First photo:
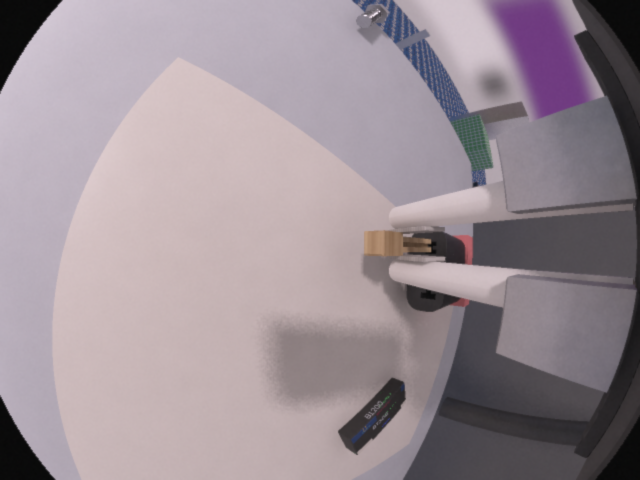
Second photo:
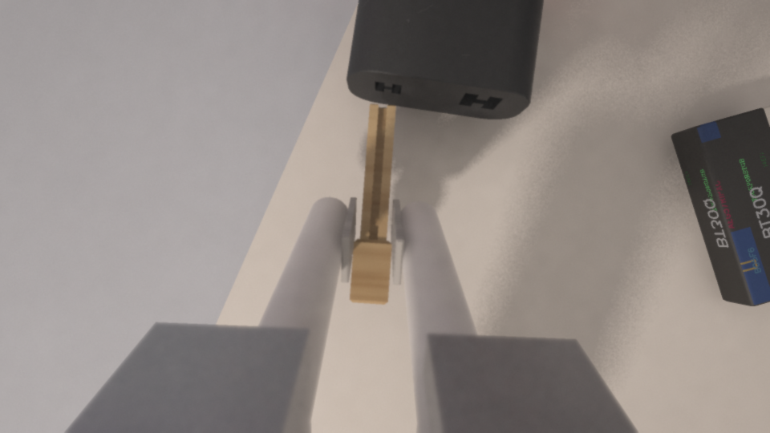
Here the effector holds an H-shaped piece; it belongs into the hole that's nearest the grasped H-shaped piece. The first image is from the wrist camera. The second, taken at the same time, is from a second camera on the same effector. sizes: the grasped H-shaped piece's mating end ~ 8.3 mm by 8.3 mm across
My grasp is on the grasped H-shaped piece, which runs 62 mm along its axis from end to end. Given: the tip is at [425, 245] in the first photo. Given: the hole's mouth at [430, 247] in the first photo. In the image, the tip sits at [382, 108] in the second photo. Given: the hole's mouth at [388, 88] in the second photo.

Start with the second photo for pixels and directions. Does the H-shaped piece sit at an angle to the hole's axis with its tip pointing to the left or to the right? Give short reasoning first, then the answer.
Tip at [382, 108]
50 mm back along its center line: [371, 262]
If it were straight, that would be at [359, 261]
The difference has a component of 11.9 px to the right
At about 3.15 px/mm, that's 11.9 / 3.15 = 3.8 mm
Its back end leans asin(3.8 / 50) = 4° that way, so its tip points to the left
=> Left
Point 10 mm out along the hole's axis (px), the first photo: [425, 246]
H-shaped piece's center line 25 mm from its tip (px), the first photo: [409, 244]
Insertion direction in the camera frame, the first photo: [0.76, 0.10, 0.64]
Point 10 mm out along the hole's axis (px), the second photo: [383, 118]
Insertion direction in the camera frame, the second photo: [0.15, -0.99, 0.05]
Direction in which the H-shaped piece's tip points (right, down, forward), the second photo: [0.07, -0.99, 0.08]
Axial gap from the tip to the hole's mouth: 6.5 mm
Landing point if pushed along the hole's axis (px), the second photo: [385, 89]
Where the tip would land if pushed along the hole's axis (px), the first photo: [429, 246]
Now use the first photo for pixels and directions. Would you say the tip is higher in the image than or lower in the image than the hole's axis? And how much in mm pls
Higher, 0.5 mm
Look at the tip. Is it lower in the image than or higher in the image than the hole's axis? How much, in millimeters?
Higher, 0.5 mm
